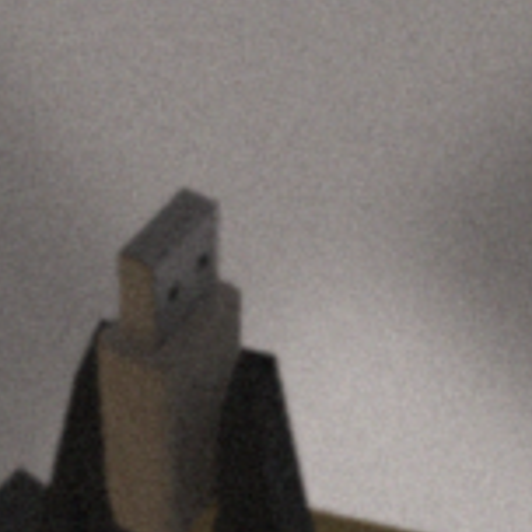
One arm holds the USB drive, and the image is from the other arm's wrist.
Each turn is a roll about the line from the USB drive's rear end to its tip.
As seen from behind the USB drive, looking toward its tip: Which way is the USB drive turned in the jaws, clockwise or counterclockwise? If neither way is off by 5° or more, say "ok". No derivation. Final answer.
Counterclockwise
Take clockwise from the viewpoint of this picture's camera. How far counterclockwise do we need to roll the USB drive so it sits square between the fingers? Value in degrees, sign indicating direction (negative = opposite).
18.2
